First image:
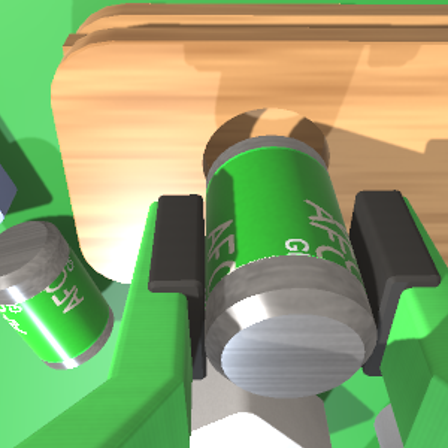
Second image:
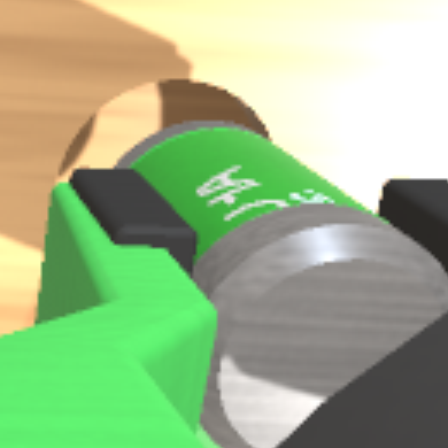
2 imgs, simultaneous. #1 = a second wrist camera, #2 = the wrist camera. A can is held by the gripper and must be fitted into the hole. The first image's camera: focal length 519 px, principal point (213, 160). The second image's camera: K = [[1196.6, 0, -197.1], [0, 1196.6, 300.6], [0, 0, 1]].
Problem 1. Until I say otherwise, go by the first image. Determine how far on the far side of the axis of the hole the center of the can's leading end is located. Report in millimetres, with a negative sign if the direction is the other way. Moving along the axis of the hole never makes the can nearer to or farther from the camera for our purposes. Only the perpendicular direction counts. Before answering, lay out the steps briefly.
The first image: leading end at (266, 179), hole at (265, 163)
The second image: leading end at (187, 216), hole at (166, 189)
Let g be the gap along the axis, d the offset away from the first image's camera, and s the offset to the right in the first image
s ≈ -0.4 mm
In the first image it looks 2.9 mm out along the axis: 0.6 g + 0.8 d = 2.9
In the second image it looks 3.5 mm out along the axis: 0.42 g - 0.7 d - 0.59 s = 3.5
Solving: g = 6.1 mm, d = -1.0 mm
Final answer: -1.0
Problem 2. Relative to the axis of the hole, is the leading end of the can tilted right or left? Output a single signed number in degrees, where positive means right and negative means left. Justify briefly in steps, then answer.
Leading end at (266, 179)
30 mm back along its center line: (286, 320)
If it were straight, that would be at (286, 320)
The difference has a component of 0.0 px right
At about 7.69 px/mm, that's 0.0 / 7.69 = 0.0 mm
Its back end leans asin(0.0 / 30) = 0° that way
Final answer: 0
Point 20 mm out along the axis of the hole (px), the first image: (277, 238)
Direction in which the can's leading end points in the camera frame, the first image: [-0.01, -0.59, 0.81]
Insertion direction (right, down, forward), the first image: [-0.01, -0.59, 0.81]
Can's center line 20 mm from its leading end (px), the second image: (258, 289)
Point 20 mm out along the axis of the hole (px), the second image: (229, 254)
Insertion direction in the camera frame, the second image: [-0.02, -0.38, 0.92]
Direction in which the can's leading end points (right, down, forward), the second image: [-0.02, -0.38, 0.92]
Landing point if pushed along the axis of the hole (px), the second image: (169, 198)
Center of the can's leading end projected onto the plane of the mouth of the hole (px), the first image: (263, 159)
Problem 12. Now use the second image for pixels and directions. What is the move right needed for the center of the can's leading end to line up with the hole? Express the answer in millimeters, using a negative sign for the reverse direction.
-0.5
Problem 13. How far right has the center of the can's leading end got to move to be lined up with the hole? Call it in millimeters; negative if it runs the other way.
-0.5
